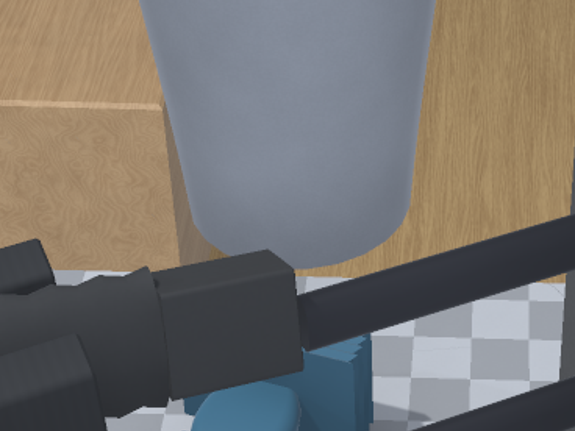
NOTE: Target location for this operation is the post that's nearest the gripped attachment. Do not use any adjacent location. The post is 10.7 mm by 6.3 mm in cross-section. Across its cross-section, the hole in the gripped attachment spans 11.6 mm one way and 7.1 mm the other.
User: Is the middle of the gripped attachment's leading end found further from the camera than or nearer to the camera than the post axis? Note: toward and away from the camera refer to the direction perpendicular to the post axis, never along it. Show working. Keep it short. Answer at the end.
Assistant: Leading end at [286, 309], post at [301, 323]
Gap along the axis ≈ 2.4 mm
Pushed straight on, it lands at [300, 304]
Its miss has a component of 4.2 px nearer to the camera
Scale that way ≈ 1.45 px/mm
Offset = 4.2 / 1.45 = 2.9 mm
Final answer: nearer

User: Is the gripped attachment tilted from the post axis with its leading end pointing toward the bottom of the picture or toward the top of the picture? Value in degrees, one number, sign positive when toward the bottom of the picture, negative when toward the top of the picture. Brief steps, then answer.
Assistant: Leading end at [286, 309]
30 mm back along its center line: [102, 348]
If it were straight, that would be at [103, 363]
The difference has a component of 14.4 px toward the top of the picture
At about 6.48 px/mm, that's 14.4 / 6.48 = 2.2 mm
Its tail end leans asin(2.2 / 30) = 4° that way, so its leading end points toward the bottom of the picture
Final answer: 4

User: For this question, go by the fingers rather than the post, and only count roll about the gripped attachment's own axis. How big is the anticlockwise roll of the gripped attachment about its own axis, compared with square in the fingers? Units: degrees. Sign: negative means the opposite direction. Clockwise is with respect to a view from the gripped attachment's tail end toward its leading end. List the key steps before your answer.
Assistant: Across its leading end, its midline runs from [281, 257] to [291, 360]
Square in the fingers, that would run from [288, 266] to [284, 349]
So it's rolled about 23° anticlockwise
Final answer: 23

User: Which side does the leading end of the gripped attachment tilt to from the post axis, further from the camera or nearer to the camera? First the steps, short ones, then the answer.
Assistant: If it were straight, the gripped attachment would be seen about 77° from end-on
It's seen about 74° from end-on
Its tail end leans 77 - 74 = 3° nearer to the camera, so its leading end points further from the camera
Final answer: further

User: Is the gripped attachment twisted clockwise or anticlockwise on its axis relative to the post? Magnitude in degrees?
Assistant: anticlockwise, 23 degrees

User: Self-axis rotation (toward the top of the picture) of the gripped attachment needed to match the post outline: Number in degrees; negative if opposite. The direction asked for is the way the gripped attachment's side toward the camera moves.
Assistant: -23

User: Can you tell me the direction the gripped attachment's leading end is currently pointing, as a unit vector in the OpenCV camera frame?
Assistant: [0.90, -0.17, 0.40]
